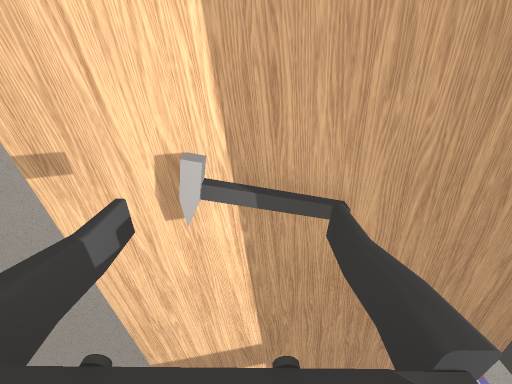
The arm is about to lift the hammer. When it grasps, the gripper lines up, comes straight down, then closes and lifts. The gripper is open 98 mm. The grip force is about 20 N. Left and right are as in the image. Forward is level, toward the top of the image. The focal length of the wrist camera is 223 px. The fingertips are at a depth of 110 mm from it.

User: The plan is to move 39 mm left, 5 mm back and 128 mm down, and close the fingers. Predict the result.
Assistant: A finger catches its edge, and pushes it aside.
